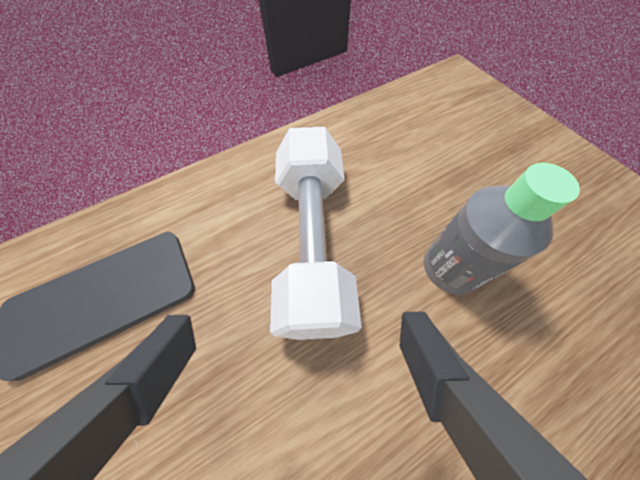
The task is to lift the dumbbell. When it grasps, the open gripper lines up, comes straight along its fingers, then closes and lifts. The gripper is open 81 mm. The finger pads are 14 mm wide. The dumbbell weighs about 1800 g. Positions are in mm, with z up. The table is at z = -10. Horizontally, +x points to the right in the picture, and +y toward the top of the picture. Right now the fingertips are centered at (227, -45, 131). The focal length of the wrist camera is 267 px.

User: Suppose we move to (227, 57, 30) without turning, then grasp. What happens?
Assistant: It slips out of the fingers as they lift.
